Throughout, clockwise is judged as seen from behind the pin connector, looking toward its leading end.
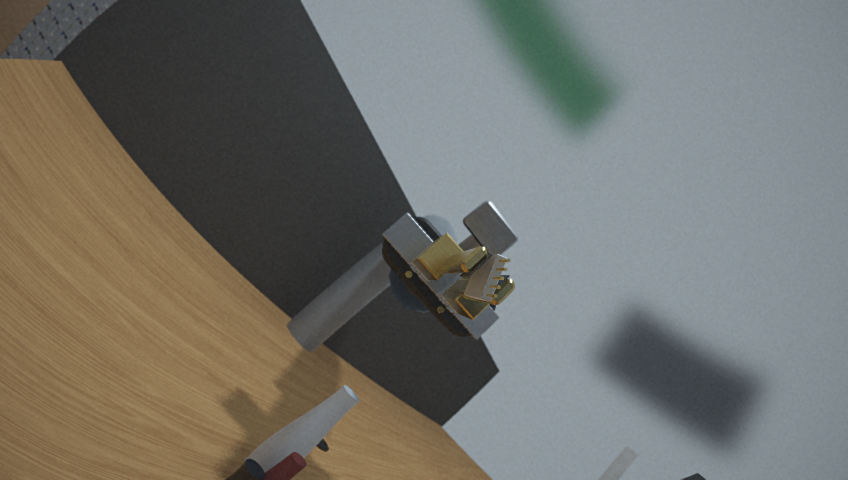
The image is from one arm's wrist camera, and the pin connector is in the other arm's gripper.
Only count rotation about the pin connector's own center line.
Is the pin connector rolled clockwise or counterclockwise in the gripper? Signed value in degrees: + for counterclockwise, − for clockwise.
-26
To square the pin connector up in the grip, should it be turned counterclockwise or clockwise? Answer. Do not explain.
Counterclockwise
